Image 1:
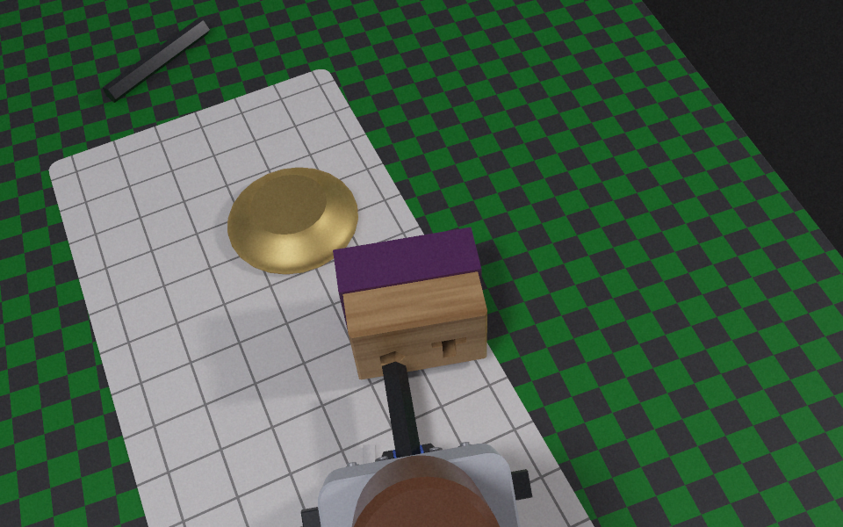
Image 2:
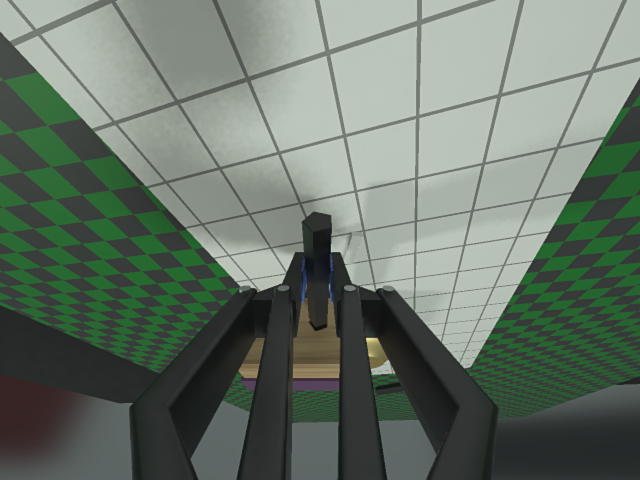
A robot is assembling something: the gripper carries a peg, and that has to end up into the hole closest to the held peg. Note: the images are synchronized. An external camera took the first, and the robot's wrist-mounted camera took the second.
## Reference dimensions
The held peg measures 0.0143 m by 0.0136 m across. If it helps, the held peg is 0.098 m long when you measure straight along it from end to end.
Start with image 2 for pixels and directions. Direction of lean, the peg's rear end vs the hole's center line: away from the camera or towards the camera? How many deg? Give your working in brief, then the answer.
If it were straight, the peg would be seen about 25° from end-on
It's seen about 25° from end-on
Its rear end leans 25 - 25 = 0°
Final answer: 0 degrees

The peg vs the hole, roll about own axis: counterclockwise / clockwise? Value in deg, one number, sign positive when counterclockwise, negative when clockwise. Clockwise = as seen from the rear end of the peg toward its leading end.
0

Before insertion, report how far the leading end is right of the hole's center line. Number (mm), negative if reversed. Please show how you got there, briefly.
Leading end at [318, 317], hole at [318, 321]
Gap along the axis ≈ 5.7 mm
Pushed straight in, it lands at [318, 321]
Its miss has a component of 0.2 px right
Scale that way ≈ 1.32 px/mm
Offset = 0.2 / 1.32 = 0.2 mm
Final answer: 0.2
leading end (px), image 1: [392, 367]
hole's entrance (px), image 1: [391, 358]
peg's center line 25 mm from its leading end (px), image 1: [399, 406]
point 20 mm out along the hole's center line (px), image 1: [396, 389]
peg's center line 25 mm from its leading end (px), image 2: [318, 301]
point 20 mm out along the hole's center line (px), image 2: [318, 308]
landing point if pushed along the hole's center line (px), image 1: [391, 358]

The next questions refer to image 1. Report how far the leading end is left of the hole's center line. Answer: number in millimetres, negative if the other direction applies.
0.1
